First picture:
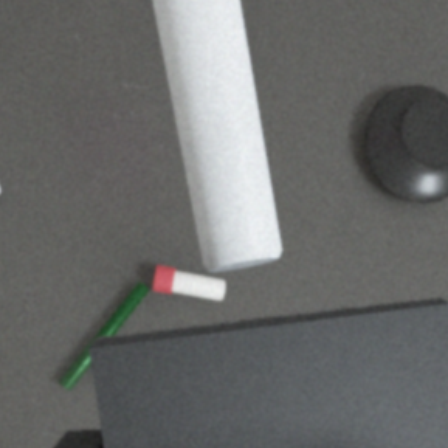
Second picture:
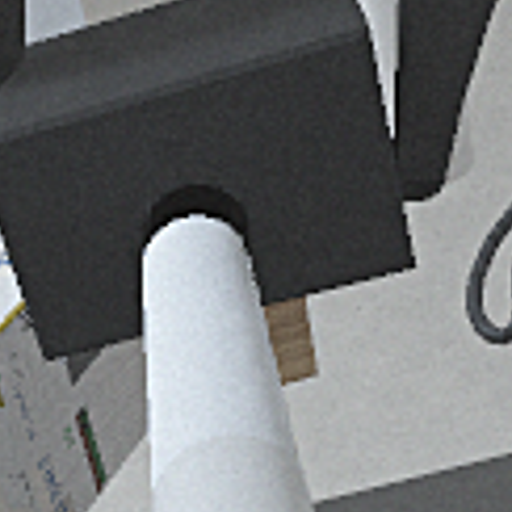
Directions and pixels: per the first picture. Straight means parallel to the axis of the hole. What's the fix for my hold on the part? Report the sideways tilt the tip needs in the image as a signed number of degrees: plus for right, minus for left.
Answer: -4°
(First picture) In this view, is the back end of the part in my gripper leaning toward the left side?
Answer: Yes
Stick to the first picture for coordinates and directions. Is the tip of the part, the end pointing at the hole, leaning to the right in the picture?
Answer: Yes
